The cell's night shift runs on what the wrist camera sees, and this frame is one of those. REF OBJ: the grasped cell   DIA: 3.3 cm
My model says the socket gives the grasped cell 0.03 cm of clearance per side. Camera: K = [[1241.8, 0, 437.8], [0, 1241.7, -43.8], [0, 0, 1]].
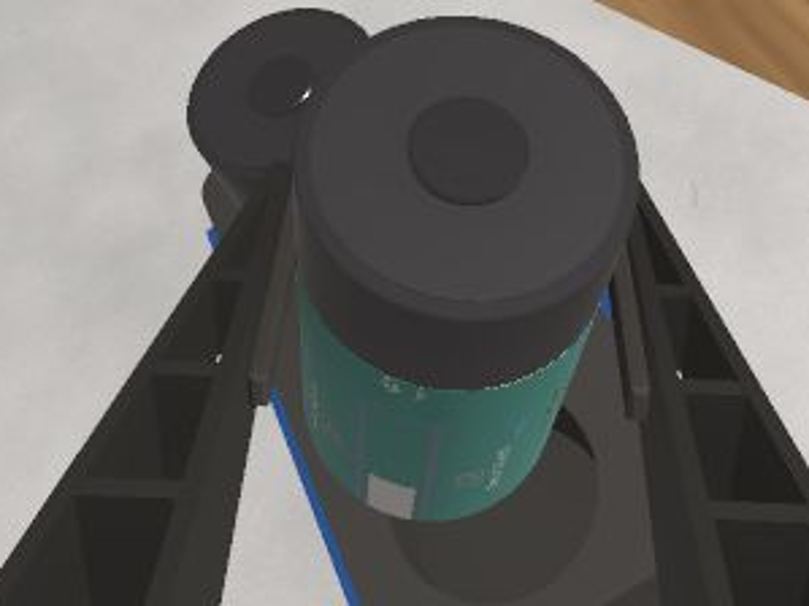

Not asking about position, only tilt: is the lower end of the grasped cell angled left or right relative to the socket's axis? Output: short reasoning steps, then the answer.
Lower end at [429, 390]
50 mm back along its center line: [458, 208]
If it were straight, that would be at [310, 206]
The difference has a component of 143.0 px right
At about 9.53 px/mm, that's 143.0 / 9.53 = 15.0 mm
Its top leans asin(15.0 / 50) = 17° that way, so its lower end points left
Final answer: left
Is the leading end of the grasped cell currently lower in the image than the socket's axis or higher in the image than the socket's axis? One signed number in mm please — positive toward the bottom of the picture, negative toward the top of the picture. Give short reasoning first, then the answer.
Lower end at [429, 390], socket at [491, 486]
Gap along the axis ≈ 39.9 mm
Pushed straight in, it lands at [491, 486]
Its miss has a component of 0.1 px toward the top of the picture
Scale that way ≈ 6.65 px/mm
Offset = 0.1 / 6.65 = 0.0 mm
Final answer: 0.0
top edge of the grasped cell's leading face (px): [429, 273]
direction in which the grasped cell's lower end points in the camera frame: [-0.07, 0.64, 0.77]
